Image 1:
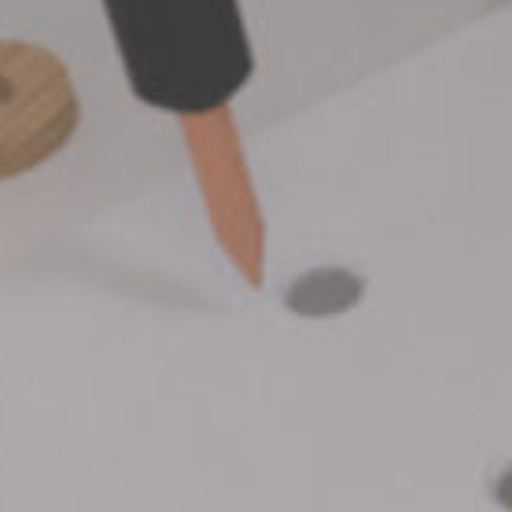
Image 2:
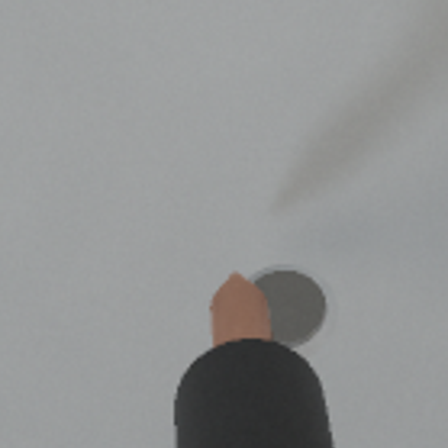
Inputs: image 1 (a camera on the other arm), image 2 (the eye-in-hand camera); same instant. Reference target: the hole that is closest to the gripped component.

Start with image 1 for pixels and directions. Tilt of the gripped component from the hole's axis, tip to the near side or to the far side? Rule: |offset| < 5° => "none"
none
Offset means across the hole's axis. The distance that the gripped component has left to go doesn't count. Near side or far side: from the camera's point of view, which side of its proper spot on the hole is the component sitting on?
Near side
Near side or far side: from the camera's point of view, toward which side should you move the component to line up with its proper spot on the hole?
Far side
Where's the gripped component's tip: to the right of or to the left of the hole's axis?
left
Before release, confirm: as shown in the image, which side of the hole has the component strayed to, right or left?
Left
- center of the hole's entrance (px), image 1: (321, 284)
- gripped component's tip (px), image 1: (256, 286)
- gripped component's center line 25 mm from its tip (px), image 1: (189, 63)
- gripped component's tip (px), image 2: (235, 275)
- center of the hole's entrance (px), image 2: (284, 314)
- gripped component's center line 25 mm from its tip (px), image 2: (250, 412)
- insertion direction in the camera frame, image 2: [0.00, -0.35, 0.94]
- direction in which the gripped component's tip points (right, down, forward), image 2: [-0.01, -0.34, 0.94]
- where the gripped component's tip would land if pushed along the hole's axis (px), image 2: (233, 251)
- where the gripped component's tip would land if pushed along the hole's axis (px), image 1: (268, 328)
